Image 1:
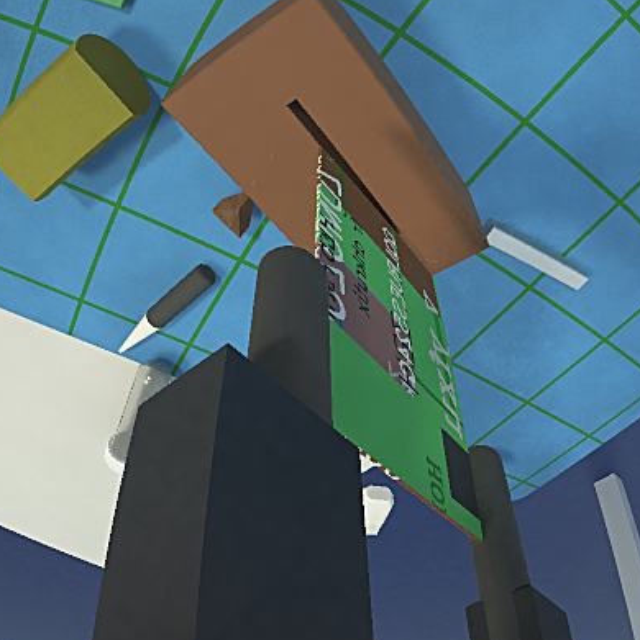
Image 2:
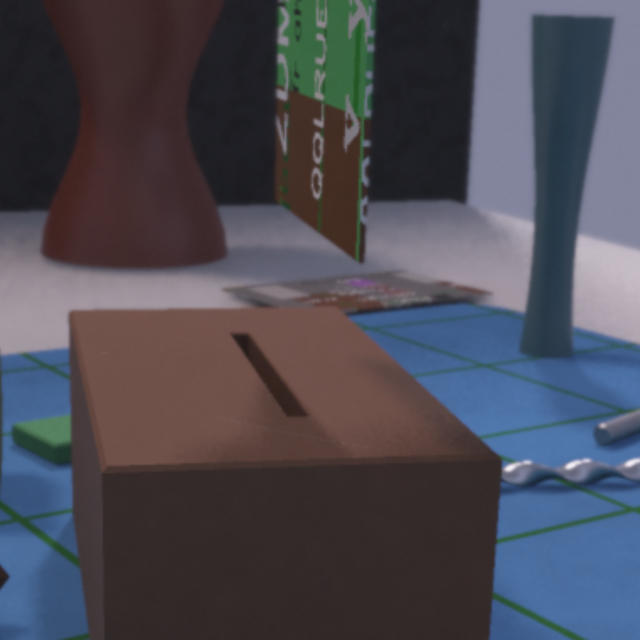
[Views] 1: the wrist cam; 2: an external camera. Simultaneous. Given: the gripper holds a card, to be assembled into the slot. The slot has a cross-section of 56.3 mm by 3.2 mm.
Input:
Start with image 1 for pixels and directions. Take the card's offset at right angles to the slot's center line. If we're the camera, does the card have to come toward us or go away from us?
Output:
toward us

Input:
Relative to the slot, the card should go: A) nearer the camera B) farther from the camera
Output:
A

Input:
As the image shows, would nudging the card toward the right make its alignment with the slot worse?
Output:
Yes

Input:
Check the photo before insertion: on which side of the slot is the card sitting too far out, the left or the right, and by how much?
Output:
The right, 8.6 mm

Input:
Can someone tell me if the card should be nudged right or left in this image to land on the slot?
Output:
It should be nudged left.

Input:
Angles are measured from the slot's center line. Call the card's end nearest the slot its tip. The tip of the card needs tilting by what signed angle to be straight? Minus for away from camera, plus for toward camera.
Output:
-2°

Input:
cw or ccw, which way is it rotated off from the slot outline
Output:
ccw

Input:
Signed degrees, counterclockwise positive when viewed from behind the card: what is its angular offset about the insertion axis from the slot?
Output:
+2

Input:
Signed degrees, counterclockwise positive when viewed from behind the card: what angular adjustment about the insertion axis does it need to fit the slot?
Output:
-2
